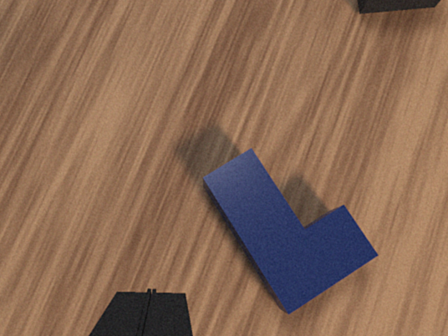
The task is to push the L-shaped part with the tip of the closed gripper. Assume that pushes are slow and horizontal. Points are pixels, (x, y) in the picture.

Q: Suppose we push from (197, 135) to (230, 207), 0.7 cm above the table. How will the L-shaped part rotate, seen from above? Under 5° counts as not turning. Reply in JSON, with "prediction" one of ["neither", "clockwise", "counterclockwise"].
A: {"prediction": "counterclockwise"}
